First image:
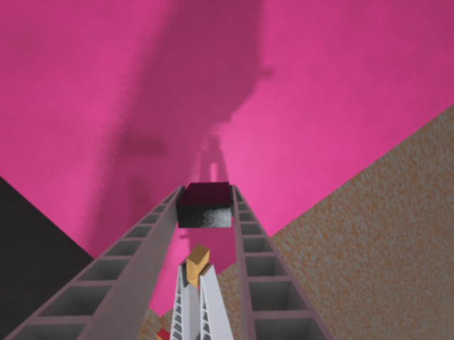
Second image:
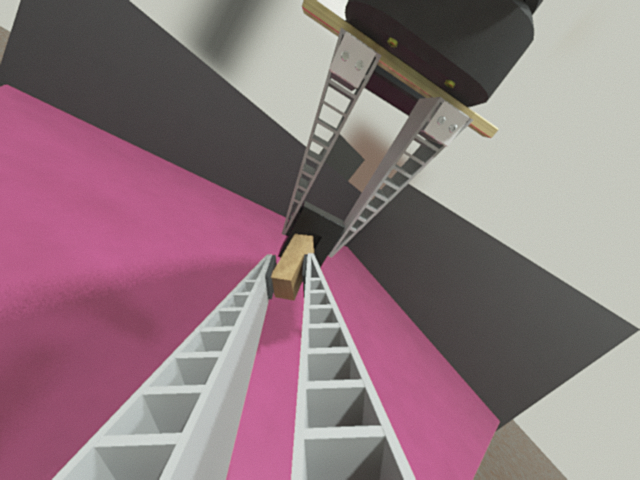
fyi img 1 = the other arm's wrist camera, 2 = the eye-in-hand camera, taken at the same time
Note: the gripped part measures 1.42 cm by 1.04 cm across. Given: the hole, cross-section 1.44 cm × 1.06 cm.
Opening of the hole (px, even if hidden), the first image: [208, 211]
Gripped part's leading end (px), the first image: [198, 253]
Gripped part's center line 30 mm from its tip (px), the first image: [197, 273]
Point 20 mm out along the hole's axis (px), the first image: [209, 235]
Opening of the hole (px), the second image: [310, 242]
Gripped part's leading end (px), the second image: [304, 245]
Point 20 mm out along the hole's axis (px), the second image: [310, 254]
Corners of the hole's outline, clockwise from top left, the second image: [308, 230], [322, 236], [312, 253], [299, 247]
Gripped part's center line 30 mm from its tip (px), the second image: [286, 281]
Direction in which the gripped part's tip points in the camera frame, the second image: [0.25, -0.58, 0.77]
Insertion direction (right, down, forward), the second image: [-0.03, -0.38, 0.93]
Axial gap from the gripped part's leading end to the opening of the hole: 29.4 mm
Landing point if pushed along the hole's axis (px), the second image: [305, 228]
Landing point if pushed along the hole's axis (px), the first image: [195, 217]
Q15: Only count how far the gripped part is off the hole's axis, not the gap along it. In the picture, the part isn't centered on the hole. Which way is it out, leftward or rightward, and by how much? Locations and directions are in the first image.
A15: Leftward, 9.0 mm
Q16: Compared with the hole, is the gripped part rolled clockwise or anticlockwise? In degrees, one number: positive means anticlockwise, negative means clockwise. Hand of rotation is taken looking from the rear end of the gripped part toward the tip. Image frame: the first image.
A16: 29
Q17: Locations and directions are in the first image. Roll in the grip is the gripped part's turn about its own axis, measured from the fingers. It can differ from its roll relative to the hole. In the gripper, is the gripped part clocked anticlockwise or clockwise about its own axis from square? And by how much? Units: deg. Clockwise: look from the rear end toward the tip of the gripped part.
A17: Anticlockwise, 2 deg
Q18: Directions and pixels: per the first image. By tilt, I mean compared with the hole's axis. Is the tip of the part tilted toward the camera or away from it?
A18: toward
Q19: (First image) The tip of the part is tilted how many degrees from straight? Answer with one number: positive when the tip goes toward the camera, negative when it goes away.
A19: +21°
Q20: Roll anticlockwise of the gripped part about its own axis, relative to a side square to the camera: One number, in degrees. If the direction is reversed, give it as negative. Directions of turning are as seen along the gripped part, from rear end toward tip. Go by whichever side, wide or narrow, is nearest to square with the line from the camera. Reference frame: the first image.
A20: 36
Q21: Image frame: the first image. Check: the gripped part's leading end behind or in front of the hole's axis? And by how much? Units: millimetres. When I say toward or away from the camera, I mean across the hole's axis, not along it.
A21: In front, 6.2 mm
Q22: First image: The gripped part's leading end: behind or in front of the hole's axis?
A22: In front
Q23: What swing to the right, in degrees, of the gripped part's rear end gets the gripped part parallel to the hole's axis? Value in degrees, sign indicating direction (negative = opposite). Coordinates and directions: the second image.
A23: 15
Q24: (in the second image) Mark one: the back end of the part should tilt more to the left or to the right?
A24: right
